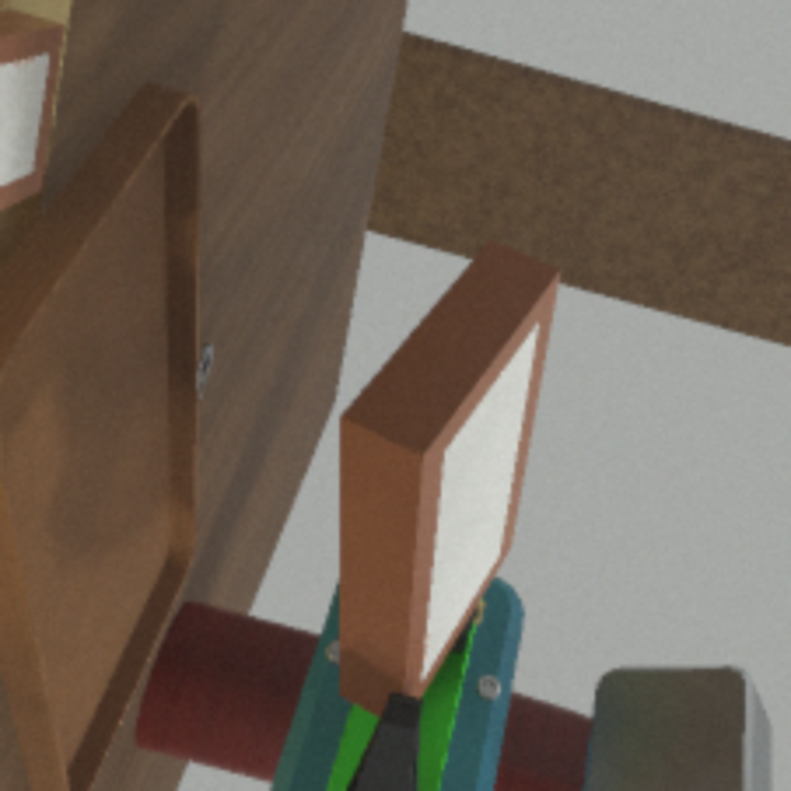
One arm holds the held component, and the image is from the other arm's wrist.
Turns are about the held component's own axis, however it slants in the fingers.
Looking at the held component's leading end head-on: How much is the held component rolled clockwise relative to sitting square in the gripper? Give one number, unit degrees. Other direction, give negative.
17

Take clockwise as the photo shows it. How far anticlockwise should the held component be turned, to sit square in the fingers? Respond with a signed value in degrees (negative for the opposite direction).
17

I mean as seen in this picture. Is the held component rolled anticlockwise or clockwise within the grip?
Clockwise

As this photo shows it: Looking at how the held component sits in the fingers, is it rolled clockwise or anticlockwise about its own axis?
Clockwise
